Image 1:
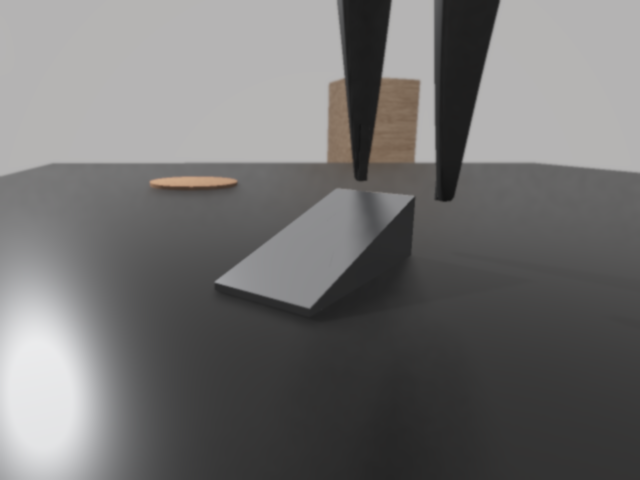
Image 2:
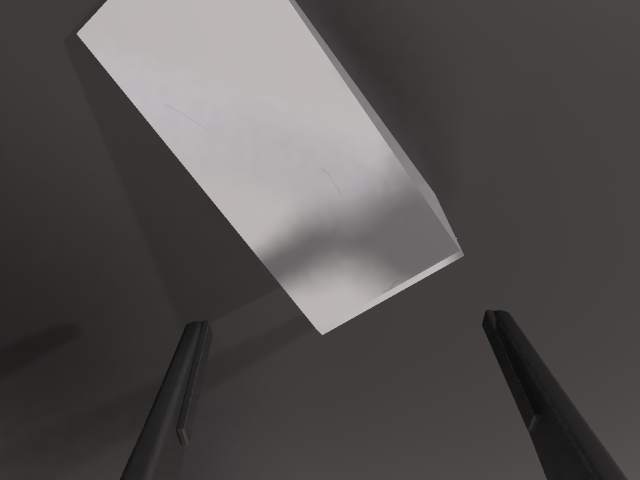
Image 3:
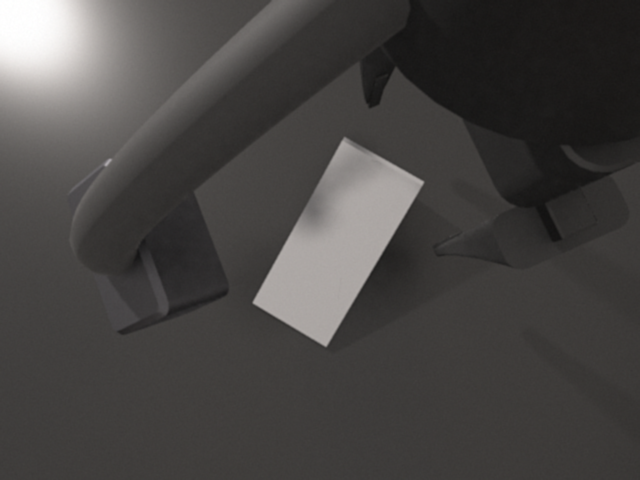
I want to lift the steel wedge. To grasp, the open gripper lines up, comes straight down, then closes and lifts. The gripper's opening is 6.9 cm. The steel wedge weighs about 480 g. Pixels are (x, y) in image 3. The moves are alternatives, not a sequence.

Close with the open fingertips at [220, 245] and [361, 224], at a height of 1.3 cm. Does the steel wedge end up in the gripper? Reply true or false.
false

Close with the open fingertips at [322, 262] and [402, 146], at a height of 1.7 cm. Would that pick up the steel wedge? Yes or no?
No
